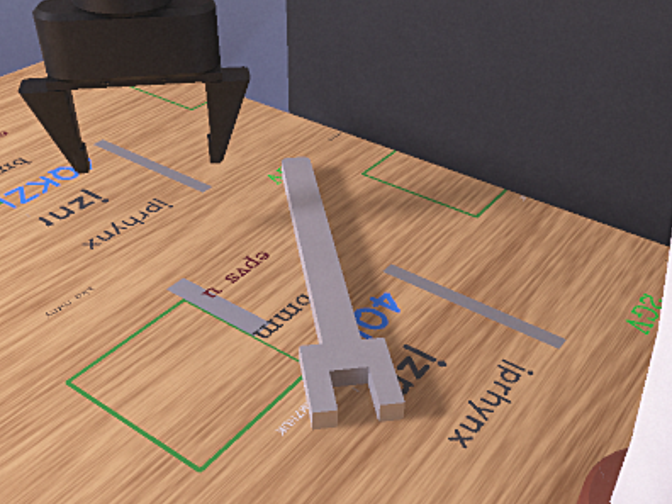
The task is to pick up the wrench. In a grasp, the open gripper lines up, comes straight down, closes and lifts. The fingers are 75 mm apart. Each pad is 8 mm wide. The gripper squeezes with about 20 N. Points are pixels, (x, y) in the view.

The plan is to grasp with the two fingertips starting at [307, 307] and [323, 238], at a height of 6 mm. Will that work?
No.
